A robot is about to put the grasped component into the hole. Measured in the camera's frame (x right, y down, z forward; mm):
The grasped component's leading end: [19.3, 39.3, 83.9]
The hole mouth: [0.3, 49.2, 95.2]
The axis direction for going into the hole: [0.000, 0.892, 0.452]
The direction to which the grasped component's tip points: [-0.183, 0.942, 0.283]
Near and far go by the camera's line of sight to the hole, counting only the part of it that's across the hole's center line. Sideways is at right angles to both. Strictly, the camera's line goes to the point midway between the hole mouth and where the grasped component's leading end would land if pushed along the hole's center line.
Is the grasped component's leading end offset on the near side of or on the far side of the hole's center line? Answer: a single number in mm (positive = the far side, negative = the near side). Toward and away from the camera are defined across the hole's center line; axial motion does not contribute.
-2
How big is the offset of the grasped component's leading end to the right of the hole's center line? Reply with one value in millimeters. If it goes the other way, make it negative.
20
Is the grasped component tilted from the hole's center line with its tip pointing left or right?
left
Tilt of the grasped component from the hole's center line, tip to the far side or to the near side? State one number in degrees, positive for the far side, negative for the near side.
-12
